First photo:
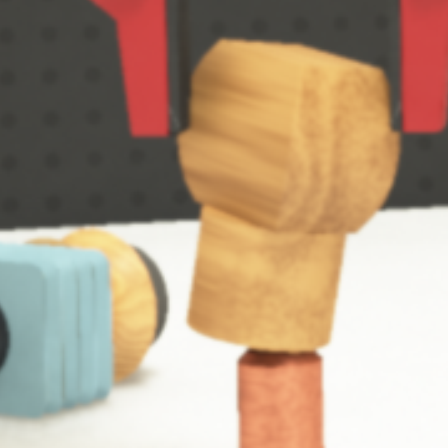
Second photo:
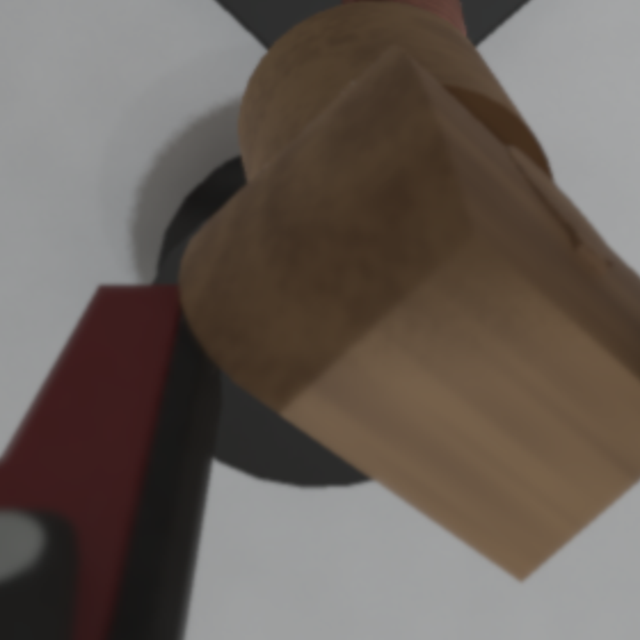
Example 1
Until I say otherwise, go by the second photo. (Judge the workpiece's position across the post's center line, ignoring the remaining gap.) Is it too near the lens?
Yes
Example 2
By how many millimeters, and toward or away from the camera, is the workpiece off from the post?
2.4 mm toward the camera.
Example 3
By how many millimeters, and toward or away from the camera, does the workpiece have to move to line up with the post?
2.4 mm away from the camera.
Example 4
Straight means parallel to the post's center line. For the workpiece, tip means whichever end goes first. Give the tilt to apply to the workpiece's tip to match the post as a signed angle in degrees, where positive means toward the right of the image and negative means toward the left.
+10°
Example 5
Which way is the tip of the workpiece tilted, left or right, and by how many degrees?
Left, 10 degrees
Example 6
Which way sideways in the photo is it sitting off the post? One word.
left
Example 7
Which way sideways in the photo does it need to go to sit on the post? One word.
right
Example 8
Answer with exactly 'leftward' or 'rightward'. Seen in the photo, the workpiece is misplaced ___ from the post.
leftward
